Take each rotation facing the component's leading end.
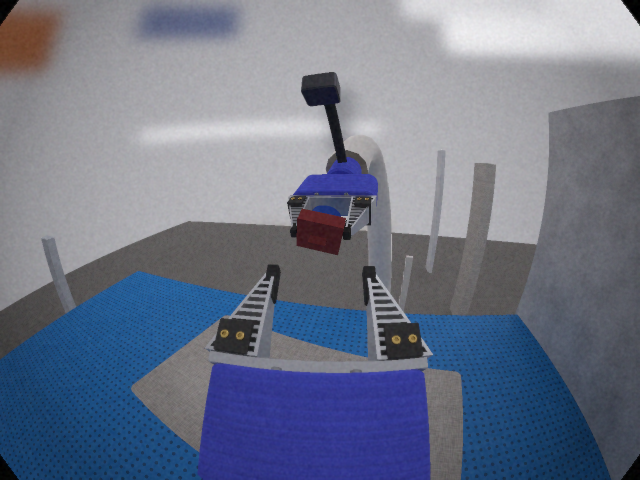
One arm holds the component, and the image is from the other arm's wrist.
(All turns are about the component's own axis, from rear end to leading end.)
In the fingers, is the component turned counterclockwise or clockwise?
clockwise

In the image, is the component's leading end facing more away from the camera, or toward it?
toward
